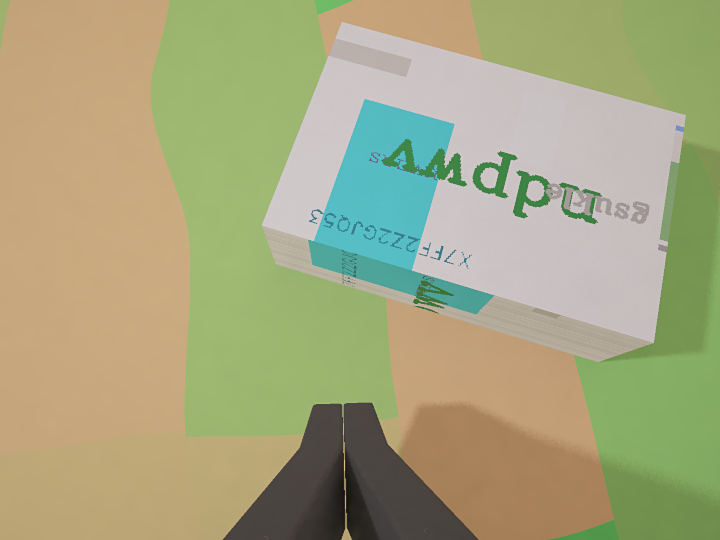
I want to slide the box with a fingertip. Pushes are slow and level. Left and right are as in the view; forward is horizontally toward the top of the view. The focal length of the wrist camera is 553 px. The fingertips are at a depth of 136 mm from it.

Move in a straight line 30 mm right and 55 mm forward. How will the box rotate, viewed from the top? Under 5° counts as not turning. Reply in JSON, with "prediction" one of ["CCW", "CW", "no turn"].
{"prediction": "no turn"}

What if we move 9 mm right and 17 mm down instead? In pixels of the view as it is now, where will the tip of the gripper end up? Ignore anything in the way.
(376, 443)

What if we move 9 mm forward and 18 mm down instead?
(344, 408)
